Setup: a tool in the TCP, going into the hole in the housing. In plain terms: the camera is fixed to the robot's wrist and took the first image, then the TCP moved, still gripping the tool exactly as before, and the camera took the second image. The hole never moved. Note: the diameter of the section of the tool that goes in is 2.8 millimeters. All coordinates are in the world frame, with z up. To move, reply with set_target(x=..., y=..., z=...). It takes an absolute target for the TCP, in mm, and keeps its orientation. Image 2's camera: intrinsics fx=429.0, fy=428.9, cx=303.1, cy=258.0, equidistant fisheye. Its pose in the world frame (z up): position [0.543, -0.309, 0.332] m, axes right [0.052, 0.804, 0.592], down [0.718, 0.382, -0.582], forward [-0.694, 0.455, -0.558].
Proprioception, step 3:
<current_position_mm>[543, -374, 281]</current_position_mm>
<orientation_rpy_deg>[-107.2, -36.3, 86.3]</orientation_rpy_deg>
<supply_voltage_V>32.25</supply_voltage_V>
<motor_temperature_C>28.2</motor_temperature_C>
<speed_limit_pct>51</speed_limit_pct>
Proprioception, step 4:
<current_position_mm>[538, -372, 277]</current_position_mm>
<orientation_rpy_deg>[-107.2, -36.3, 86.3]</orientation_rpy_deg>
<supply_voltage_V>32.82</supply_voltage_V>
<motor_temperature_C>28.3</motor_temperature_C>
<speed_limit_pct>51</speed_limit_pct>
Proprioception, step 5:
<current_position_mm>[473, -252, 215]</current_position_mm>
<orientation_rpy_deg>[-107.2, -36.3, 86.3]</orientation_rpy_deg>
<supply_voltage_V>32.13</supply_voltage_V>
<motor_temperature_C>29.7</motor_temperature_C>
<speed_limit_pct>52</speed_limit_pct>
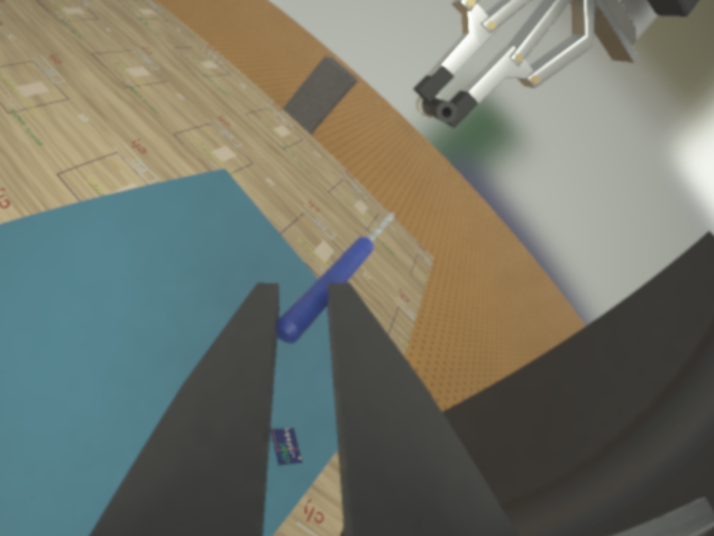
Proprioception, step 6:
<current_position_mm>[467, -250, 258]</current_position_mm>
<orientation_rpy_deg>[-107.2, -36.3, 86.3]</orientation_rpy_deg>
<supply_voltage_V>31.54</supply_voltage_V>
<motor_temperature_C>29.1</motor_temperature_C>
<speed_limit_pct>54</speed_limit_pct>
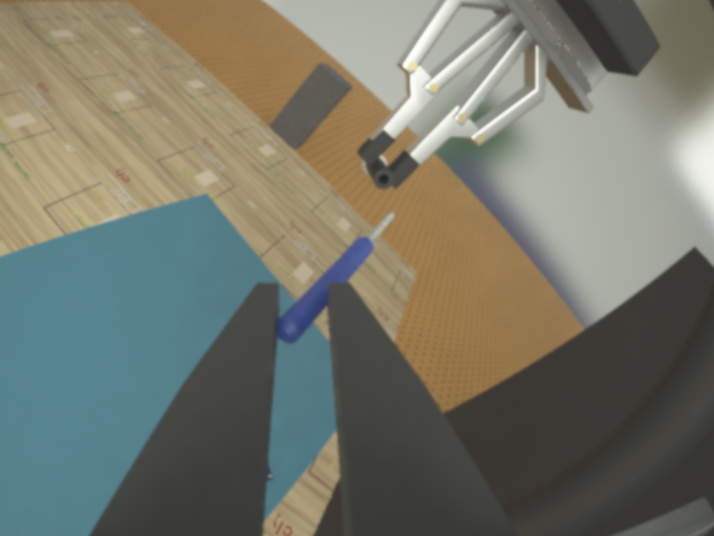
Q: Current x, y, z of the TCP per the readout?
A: [467, -250, 258]
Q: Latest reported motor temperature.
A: 29.1 C
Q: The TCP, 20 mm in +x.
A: set_target(x=487, y=-250, z=258)
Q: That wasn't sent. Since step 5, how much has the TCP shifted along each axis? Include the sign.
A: [-6, 2, 43]
